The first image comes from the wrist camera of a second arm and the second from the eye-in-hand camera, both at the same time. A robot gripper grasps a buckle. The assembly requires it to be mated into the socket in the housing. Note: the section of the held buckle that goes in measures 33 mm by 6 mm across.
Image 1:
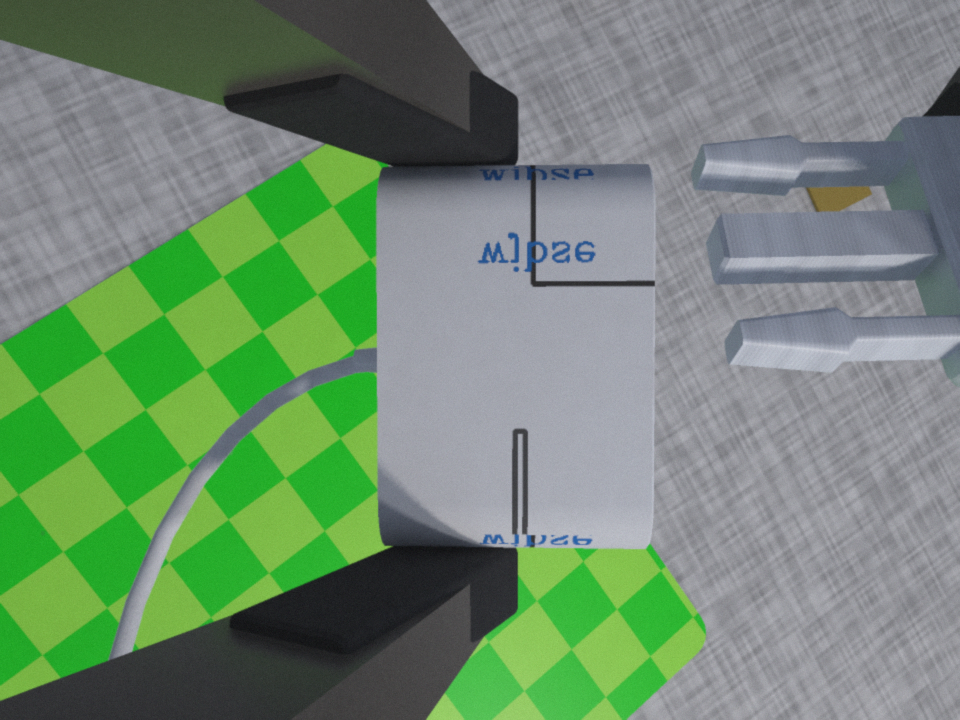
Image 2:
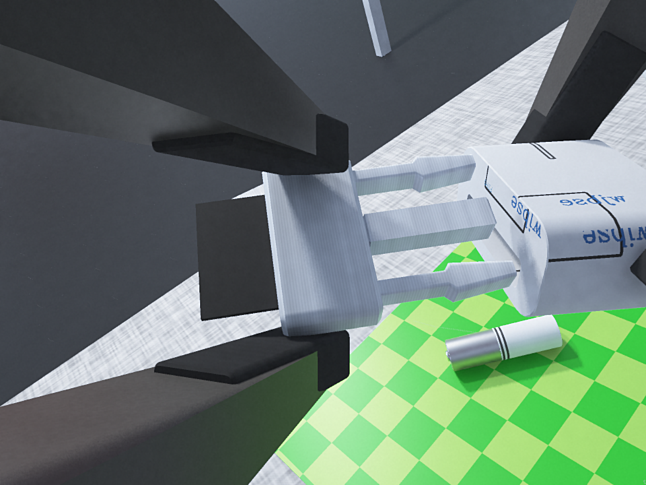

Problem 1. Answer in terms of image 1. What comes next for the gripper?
Swing the buckle's back end 4.2° toward the viewer, pivoting on its leading end. Roll it 28.3° anticlockwise, as seen from its back end. Shift the buckle 15 mm toward the bottom of the picture and 13 mm away from the viewer. Then slide it straight in.

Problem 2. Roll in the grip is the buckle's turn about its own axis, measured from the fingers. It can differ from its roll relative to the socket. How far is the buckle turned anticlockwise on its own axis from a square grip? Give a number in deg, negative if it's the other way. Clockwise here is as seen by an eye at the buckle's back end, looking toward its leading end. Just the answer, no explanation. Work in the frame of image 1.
30.6

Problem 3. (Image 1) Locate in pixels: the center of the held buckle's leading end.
x=714, y=249

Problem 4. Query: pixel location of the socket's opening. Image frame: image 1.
x=635, y=360

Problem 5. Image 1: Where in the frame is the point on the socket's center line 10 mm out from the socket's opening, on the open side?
x=705, y=360

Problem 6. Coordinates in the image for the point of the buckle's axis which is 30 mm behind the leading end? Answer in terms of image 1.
x=949, y=244

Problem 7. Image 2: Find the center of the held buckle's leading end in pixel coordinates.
x=489, y=217

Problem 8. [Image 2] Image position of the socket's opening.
x=489, y=236

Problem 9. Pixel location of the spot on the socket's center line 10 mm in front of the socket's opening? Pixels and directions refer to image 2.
x=450, y=239

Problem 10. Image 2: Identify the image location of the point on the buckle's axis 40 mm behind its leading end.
x=299, y=244

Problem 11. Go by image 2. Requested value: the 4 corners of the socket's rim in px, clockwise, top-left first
x=468, y=192, x=521, y=262, x=515, y=290, x=464, y=215

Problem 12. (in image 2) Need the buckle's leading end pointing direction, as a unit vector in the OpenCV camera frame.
[0.99, -0.14, 0.06]

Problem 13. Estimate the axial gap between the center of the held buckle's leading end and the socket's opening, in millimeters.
8 mm

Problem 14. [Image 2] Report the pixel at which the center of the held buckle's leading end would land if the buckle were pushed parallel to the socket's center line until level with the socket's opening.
x=525, y=215

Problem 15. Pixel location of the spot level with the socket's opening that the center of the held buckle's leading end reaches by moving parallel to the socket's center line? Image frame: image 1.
x=652, y=250

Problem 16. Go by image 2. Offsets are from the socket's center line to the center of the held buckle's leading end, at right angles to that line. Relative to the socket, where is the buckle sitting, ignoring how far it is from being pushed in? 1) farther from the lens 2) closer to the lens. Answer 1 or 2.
2

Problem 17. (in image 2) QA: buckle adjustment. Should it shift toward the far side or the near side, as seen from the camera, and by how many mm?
Far side, 20 mm

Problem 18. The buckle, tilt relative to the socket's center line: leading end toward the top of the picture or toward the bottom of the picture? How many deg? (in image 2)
Up, 4.2°

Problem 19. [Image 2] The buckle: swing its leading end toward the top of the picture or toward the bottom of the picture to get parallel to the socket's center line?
Down
